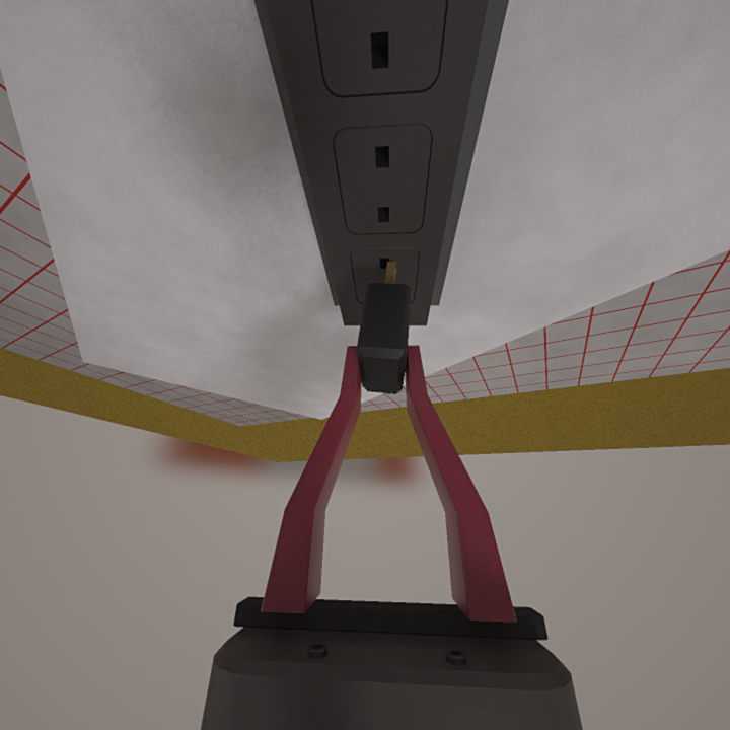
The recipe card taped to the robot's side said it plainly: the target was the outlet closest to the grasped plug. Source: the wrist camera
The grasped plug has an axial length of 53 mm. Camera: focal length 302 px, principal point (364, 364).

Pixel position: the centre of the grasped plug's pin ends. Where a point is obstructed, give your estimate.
(391, 282)
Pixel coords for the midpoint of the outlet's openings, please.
(385, 279)
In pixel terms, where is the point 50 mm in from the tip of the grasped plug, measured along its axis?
(381, 371)
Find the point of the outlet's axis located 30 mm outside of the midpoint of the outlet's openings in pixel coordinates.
(383, 328)
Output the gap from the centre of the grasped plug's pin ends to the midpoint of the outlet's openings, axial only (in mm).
4.6 mm
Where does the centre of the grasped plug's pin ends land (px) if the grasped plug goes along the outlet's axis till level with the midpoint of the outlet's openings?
(391, 275)
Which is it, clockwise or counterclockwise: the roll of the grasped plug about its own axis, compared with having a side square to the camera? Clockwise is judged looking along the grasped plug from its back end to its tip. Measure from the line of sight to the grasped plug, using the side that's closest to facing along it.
counterclockwise
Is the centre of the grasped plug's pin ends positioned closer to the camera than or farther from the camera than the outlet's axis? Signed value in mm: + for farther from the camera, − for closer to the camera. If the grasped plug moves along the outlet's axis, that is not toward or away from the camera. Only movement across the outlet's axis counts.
-2.9
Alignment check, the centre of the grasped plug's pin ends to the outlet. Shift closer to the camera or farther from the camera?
farther
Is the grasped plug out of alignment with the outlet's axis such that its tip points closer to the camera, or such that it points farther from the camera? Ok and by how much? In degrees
farther, 1.1 degrees
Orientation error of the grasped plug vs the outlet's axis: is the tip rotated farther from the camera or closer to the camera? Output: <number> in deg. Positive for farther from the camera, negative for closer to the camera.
1.1
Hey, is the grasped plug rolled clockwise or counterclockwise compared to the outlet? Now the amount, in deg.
clockwise, 0.9 degrees
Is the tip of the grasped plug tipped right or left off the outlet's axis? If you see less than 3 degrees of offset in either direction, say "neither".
right
